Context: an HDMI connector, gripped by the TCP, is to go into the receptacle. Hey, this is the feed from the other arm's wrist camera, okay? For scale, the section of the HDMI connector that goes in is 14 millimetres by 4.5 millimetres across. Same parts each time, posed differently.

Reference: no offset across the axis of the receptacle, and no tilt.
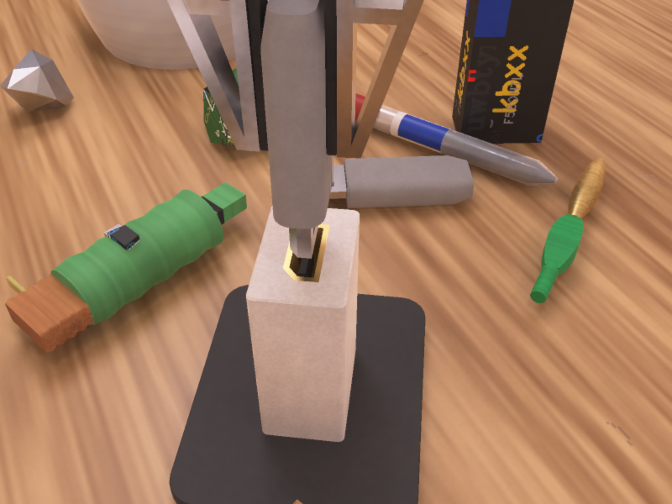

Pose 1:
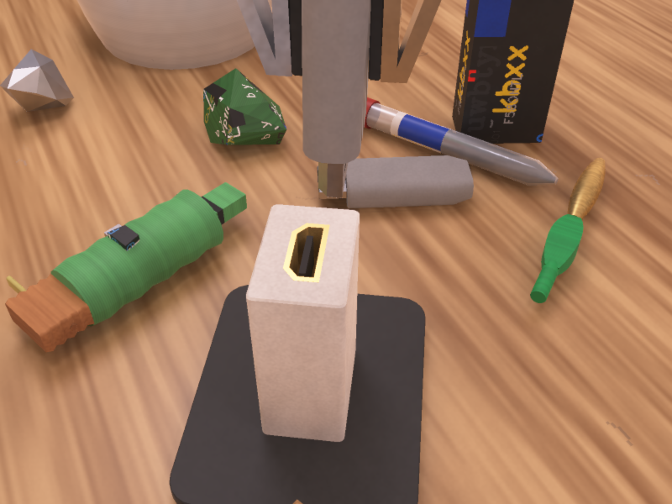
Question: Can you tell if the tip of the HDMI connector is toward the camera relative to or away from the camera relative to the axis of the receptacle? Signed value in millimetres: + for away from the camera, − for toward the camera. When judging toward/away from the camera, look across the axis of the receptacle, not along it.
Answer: -0.7

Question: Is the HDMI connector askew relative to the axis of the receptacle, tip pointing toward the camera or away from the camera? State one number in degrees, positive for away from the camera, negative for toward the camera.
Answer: 3

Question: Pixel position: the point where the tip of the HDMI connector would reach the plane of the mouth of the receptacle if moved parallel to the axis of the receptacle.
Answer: (334, 253)

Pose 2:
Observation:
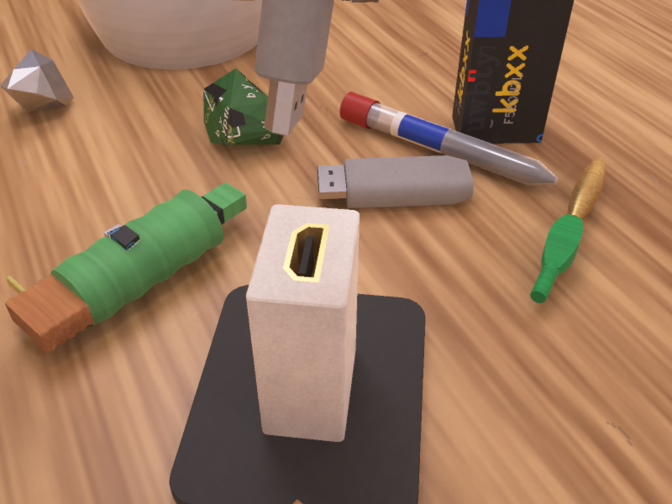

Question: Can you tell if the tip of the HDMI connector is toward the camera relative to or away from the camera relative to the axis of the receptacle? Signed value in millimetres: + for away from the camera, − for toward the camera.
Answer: -0.3

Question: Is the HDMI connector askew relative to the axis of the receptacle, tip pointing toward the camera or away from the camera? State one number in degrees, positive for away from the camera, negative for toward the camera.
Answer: -18

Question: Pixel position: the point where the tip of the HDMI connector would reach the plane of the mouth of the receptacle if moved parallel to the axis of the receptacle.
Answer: (290, 252)

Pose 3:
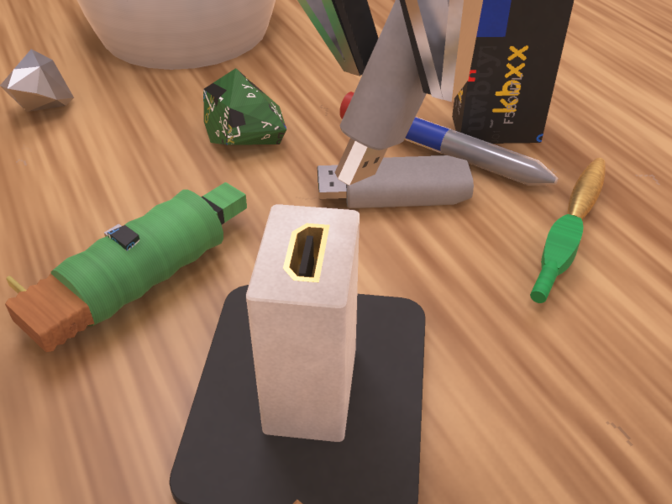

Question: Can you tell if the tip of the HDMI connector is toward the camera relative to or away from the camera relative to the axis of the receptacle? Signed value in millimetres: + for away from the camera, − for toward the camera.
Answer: 10.7

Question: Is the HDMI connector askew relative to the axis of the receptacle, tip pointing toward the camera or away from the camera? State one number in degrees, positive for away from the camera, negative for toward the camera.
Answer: -17

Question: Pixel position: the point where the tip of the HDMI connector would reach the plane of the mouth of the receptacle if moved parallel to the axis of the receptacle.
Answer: (352, 216)

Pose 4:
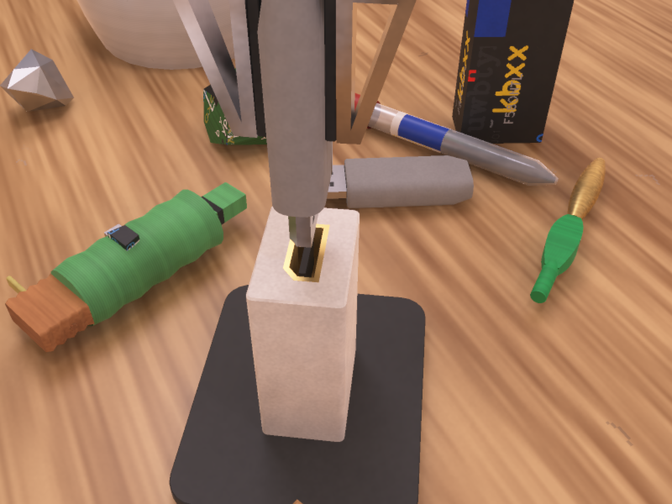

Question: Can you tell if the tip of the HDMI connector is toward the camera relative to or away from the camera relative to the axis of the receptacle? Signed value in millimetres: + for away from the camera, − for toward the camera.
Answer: 0.0

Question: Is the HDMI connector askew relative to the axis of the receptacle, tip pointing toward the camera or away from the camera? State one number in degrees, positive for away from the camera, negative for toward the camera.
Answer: 0

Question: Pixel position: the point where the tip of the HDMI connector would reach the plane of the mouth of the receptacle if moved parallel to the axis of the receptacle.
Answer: (306, 251)

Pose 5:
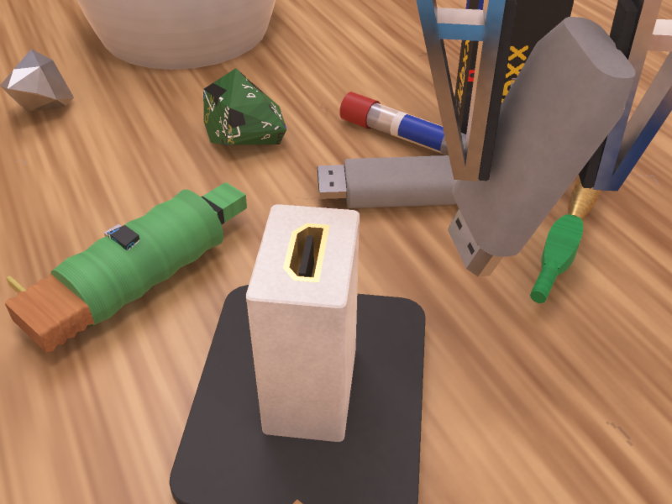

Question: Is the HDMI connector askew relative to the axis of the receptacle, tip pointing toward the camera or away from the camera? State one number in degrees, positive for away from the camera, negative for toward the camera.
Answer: 5

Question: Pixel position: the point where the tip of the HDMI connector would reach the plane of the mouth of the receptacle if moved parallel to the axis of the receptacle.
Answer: (464, 256)

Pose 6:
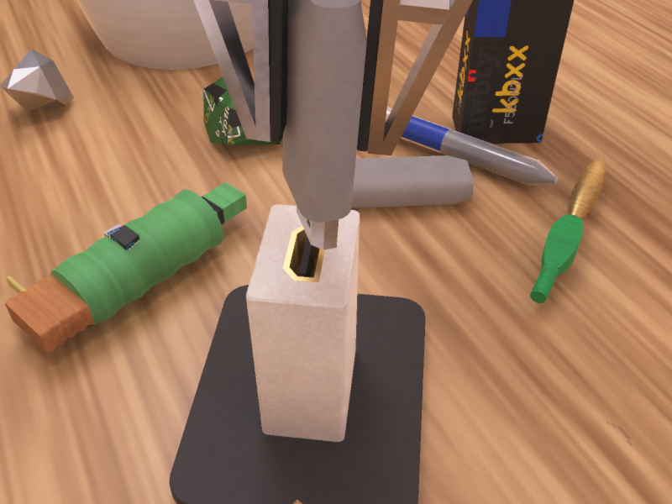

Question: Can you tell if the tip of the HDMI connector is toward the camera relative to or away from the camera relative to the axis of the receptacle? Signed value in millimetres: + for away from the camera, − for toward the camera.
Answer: 0.4

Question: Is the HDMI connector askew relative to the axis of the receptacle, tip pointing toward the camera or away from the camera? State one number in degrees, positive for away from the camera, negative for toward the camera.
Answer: 1

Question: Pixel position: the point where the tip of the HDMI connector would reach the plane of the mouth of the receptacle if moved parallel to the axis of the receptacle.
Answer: (315, 249)

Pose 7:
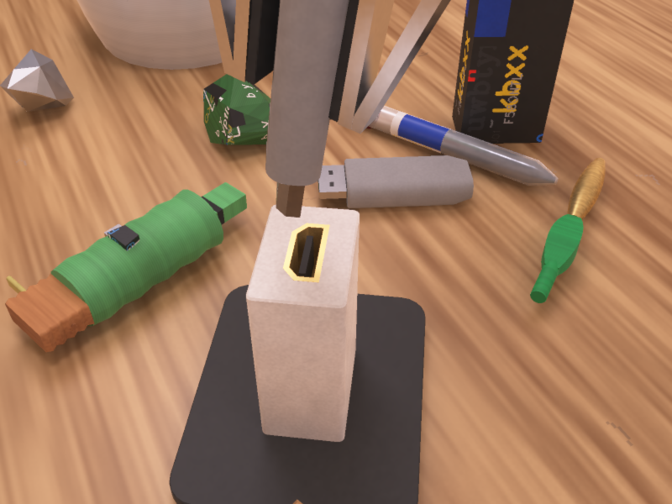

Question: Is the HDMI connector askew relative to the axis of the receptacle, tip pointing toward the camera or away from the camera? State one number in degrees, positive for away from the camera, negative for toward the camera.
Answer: 2

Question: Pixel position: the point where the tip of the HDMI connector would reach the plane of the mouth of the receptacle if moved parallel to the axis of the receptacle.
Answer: (291, 251)
